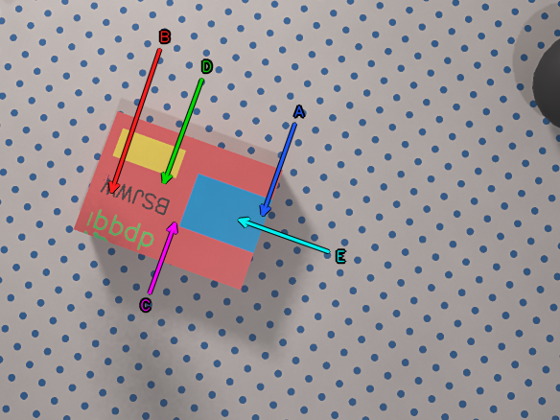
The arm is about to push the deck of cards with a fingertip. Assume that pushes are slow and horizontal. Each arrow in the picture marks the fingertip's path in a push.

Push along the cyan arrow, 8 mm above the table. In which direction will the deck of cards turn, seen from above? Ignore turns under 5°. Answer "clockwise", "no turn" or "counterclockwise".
no turn
